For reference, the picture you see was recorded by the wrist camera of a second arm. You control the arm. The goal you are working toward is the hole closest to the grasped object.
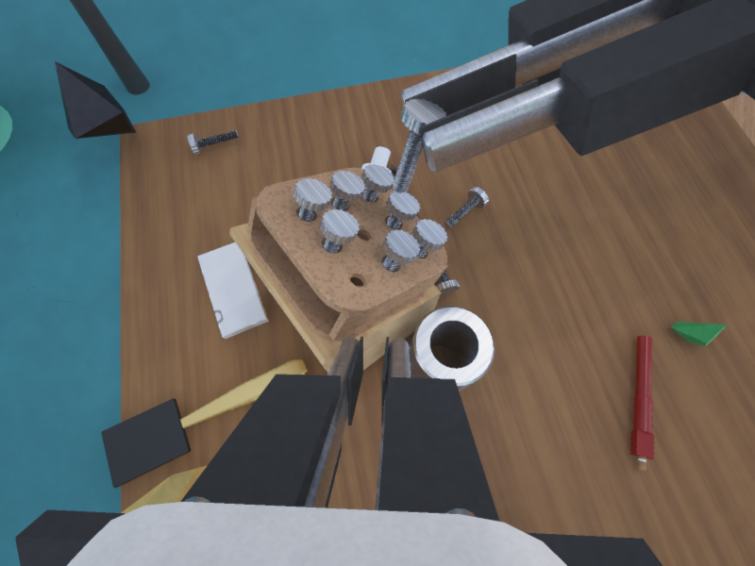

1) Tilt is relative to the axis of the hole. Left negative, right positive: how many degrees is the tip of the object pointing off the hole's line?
7.4°
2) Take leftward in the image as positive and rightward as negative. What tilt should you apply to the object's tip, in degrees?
7.4°
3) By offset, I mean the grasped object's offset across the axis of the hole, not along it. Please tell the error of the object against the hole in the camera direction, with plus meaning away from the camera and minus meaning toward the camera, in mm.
+3.0 mm
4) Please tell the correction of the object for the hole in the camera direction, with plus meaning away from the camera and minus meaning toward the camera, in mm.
-3.0 mm
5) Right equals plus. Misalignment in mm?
4.5 mm
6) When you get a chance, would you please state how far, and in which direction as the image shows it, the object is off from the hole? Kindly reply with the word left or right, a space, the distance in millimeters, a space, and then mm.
right 4.5 mm
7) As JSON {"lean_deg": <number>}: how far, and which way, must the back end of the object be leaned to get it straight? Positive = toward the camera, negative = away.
{"lean_deg": -4.6}
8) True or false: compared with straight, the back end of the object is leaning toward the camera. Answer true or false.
true
